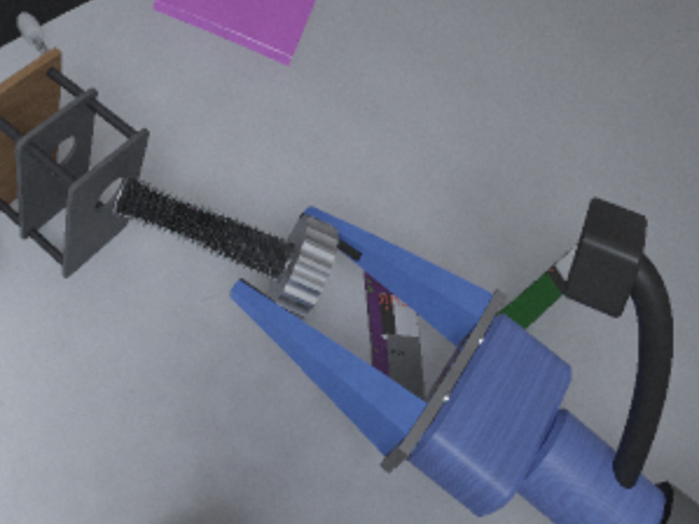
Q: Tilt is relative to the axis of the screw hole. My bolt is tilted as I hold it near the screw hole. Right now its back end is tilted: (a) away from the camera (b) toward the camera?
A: a

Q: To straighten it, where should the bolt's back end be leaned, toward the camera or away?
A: It should be leaned toward the camera.

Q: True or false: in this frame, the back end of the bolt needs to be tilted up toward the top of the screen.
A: False

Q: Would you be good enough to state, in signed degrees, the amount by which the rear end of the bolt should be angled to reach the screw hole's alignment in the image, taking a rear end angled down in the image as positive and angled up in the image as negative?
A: +19°

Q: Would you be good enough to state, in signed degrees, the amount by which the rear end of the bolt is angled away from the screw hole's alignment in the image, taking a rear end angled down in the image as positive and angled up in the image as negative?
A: -19°

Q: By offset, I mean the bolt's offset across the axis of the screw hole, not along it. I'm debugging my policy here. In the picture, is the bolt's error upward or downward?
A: Upward
